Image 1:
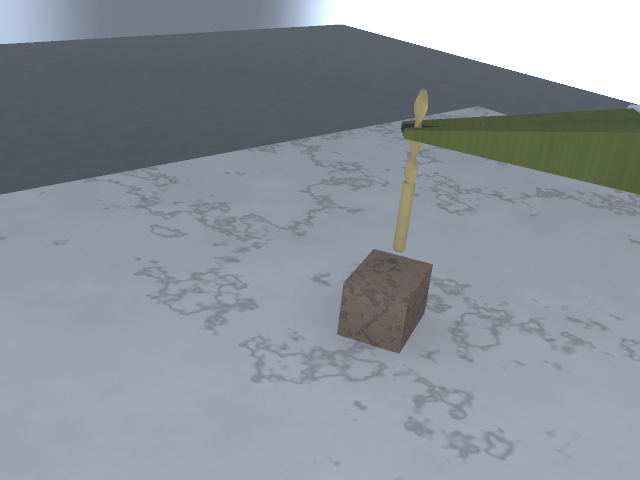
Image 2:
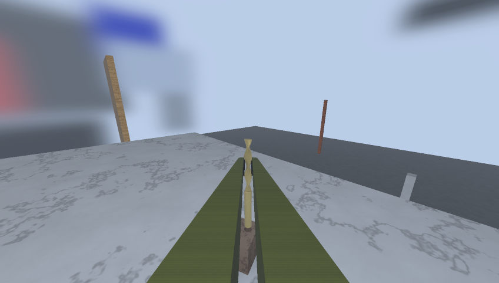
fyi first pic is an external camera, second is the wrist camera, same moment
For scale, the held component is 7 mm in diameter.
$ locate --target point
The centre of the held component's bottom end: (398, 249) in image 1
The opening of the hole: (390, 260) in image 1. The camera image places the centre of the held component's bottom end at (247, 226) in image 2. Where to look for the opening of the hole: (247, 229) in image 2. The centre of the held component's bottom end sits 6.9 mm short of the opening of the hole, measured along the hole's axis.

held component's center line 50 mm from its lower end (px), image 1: (412, 162)
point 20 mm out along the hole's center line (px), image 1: (395, 227)
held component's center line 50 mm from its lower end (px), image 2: (247, 180)
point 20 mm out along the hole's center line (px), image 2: (247, 212)
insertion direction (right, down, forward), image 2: [0.00, 0.96, 0.28]
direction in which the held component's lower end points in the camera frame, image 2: [0.00, 0.96, 0.28]
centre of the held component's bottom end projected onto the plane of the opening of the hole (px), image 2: (247, 231)
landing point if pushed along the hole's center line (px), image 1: (396, 261)
